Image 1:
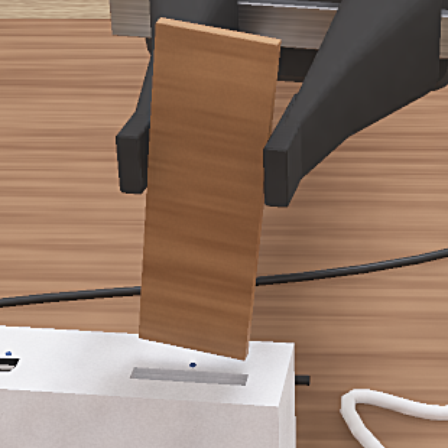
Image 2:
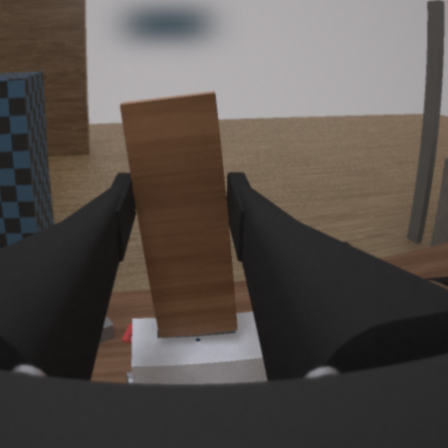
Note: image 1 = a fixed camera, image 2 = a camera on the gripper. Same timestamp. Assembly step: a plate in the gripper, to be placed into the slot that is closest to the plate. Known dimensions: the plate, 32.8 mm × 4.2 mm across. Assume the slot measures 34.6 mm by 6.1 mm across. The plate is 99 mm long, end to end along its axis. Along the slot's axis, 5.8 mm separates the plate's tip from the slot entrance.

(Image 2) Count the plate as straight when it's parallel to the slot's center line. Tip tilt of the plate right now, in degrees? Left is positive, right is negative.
-7°

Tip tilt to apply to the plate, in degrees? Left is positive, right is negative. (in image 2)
+7°

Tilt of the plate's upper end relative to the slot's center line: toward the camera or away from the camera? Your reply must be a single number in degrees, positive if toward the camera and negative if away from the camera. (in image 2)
1

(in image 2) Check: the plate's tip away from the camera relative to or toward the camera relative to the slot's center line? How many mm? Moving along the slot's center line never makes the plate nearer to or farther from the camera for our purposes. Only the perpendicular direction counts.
Toward, 7.3 mm

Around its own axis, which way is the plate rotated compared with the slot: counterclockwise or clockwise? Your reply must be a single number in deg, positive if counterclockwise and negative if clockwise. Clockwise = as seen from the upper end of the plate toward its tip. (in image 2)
-5
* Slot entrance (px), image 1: (189, 376)
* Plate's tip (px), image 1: (193, 346)
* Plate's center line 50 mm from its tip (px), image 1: (205, 196)
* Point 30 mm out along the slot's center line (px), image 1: (183, 288)
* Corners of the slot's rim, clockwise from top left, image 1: (134, 367), (248, 374), (245, 385), (129, 378)
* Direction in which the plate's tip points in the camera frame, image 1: [-0.11, 0.83, 0.55]
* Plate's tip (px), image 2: (198, 331)
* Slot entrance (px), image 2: (196, 332)
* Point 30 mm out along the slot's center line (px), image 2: (197, 275)
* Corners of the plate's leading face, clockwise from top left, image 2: (160, 332), (236, 324), (237, 330), (159, 338)
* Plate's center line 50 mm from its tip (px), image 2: (184, 227)
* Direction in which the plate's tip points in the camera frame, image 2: [0.12, 0.97, 0.21]
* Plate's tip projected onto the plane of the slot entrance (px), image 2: (198, 342)
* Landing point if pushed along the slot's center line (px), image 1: (194, 362)

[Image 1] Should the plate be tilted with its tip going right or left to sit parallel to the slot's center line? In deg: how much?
Right, 7°

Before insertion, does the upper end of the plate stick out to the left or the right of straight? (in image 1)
right

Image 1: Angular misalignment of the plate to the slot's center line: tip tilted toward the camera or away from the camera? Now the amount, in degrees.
Away, 1°
